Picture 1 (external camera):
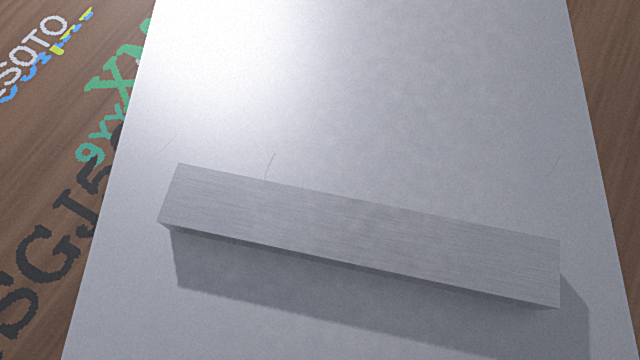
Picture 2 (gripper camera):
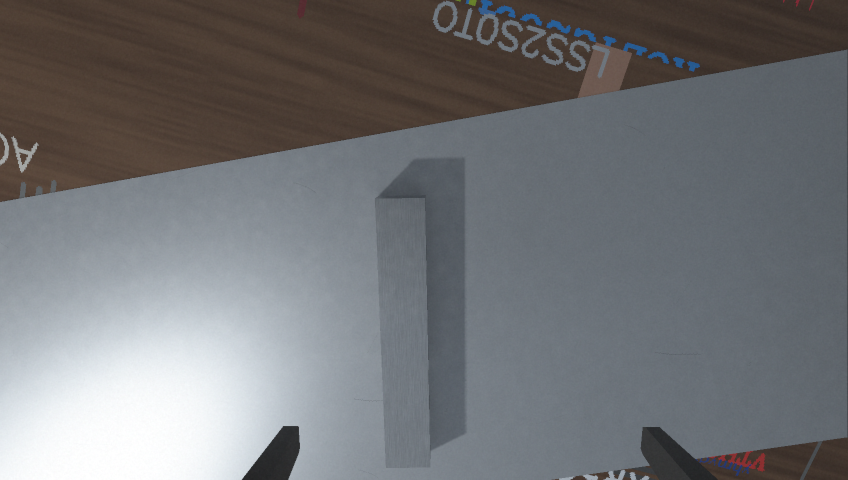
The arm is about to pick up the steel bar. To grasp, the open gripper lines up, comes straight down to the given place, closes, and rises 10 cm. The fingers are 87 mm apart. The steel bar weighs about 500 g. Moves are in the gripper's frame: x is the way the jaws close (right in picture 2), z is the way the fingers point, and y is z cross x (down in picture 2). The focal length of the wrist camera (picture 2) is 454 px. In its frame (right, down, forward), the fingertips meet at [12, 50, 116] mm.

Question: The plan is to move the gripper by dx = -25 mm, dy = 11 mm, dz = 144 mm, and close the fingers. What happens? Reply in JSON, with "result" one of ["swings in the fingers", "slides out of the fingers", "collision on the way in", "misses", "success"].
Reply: {"result": "success"}

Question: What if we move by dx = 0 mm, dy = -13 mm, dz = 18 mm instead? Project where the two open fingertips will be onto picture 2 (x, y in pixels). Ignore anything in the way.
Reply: [314, 359] and [616, 359]

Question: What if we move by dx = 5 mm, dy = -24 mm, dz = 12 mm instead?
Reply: [325, 328] and [646, 328]
